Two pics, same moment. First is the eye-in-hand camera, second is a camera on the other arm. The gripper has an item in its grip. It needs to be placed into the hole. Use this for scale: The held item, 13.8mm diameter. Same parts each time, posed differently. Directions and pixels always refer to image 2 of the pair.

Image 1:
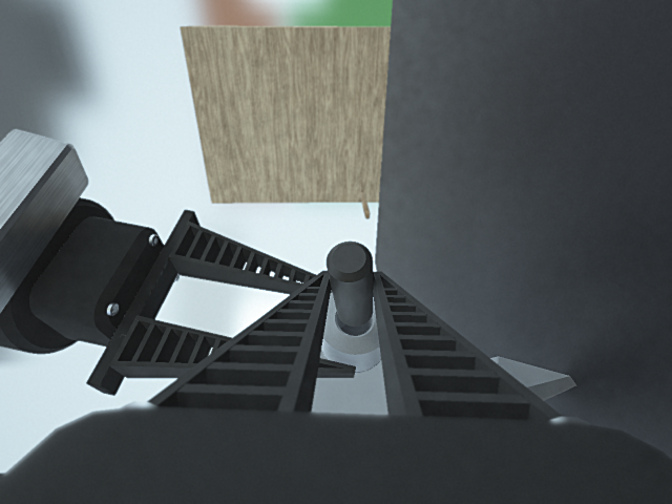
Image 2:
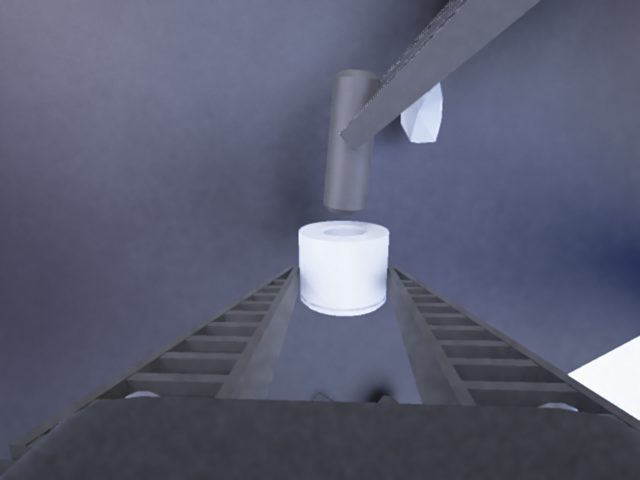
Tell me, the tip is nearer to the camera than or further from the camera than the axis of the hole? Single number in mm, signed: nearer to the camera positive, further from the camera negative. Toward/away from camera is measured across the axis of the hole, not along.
0.0
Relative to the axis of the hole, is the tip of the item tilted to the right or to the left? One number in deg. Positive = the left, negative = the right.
5
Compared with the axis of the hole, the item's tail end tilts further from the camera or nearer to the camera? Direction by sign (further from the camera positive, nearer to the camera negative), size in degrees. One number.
-3
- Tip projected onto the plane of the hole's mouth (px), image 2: [343, 230]
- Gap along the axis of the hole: 6.4 mm

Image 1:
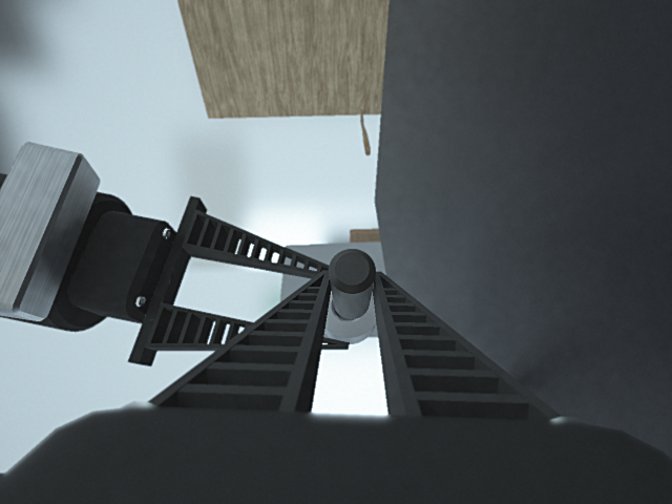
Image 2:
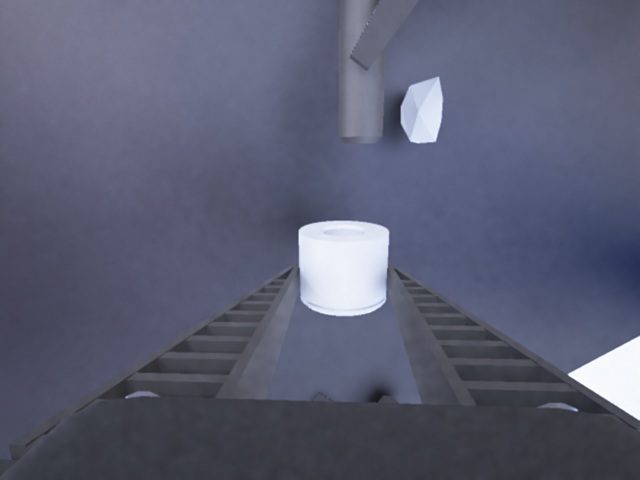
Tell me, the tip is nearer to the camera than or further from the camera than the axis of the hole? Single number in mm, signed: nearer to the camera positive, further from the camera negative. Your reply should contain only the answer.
-2.4
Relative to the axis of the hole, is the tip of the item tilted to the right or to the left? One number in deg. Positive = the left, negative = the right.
0
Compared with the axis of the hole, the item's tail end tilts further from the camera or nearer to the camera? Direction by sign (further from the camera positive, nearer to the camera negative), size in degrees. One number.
0
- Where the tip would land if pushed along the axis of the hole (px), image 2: [358, 228]
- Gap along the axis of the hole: 27.8 mm

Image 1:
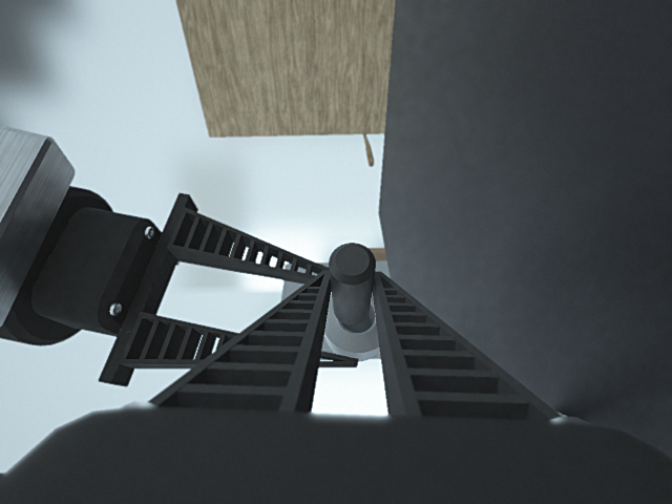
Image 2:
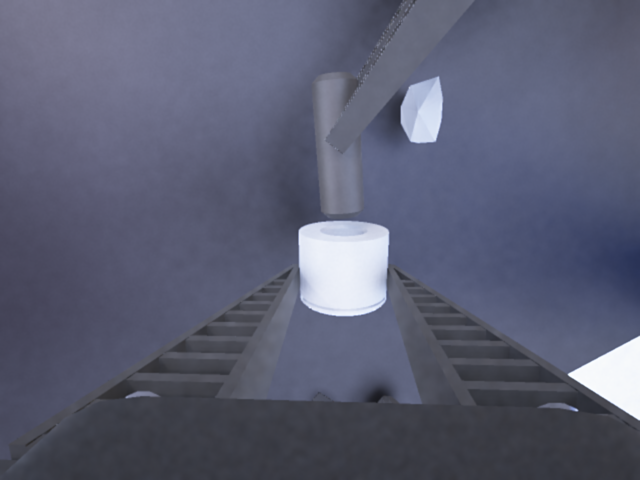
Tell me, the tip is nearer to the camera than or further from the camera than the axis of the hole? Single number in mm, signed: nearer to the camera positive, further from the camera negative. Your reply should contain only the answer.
2.5
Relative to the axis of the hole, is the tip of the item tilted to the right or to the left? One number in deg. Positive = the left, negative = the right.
-4
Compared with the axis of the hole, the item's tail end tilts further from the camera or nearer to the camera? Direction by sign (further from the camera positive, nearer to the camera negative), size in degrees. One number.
-1
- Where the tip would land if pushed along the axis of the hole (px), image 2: [342, 232]
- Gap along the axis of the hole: 5.5 mm

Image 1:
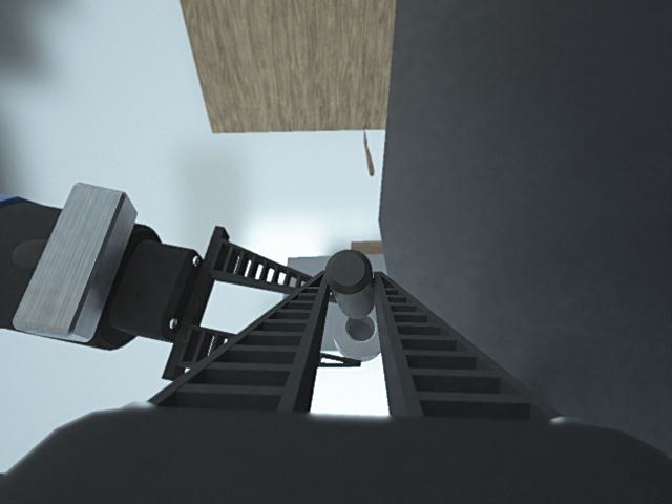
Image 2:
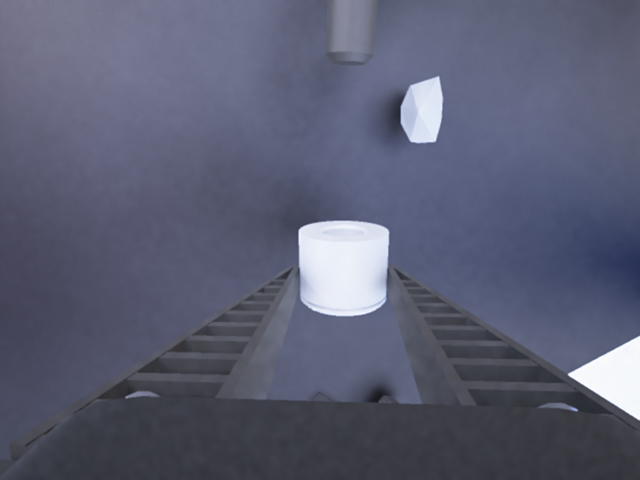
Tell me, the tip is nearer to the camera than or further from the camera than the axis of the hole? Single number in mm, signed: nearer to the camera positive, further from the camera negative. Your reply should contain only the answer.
2.9
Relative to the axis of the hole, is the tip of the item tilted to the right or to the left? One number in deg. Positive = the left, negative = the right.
3
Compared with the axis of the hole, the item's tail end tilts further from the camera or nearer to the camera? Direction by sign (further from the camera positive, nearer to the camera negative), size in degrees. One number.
-4
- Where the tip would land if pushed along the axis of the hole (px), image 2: [346, 232]
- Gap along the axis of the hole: 50.1 mm

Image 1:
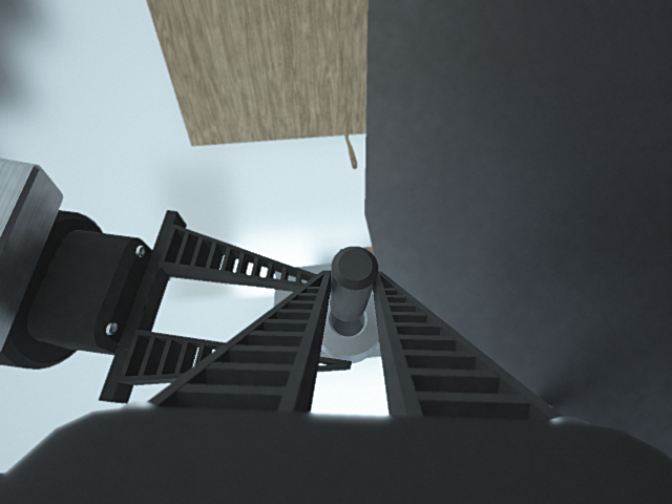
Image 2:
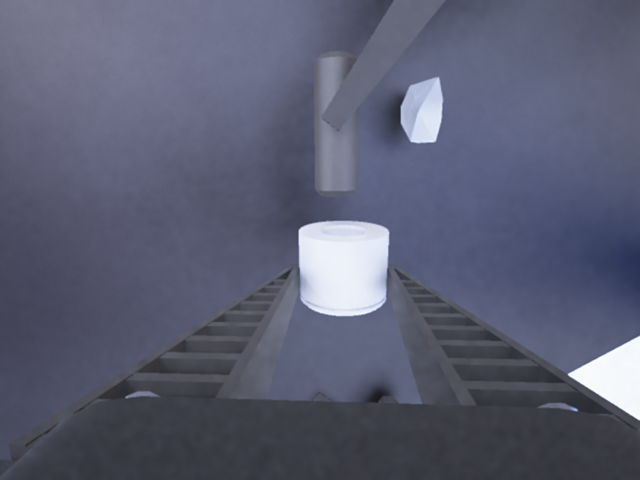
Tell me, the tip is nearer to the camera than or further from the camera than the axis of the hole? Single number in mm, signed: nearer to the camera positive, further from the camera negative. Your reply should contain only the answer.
0.3
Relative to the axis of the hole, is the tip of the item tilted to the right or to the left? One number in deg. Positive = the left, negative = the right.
0
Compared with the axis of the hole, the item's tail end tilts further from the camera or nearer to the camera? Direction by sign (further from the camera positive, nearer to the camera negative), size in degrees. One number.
3
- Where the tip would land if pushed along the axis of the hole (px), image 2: [336, 230]
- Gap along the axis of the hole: 11.5 mm

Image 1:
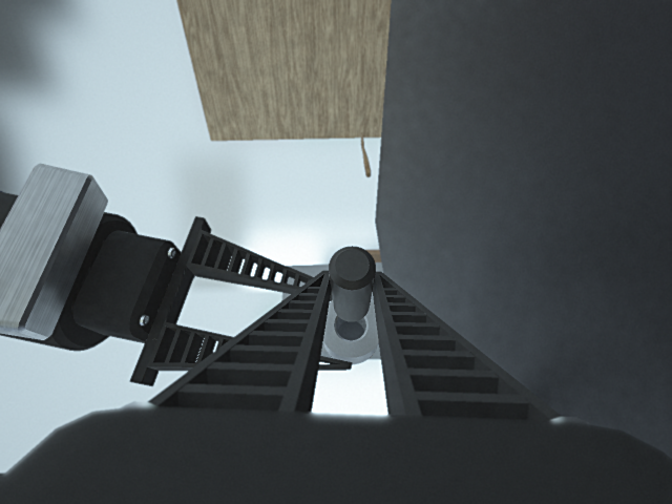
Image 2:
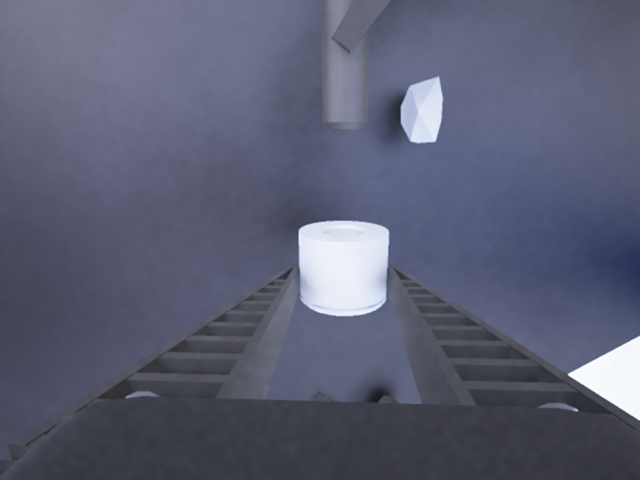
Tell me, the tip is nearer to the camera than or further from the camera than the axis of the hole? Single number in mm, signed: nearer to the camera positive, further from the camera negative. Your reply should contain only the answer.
0.0
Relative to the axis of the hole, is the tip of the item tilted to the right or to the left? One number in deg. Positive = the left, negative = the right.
0
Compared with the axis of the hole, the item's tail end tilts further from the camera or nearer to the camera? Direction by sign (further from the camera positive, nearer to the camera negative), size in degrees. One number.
0
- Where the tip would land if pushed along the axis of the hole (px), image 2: [343, 230]
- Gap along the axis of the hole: 31.9 mm
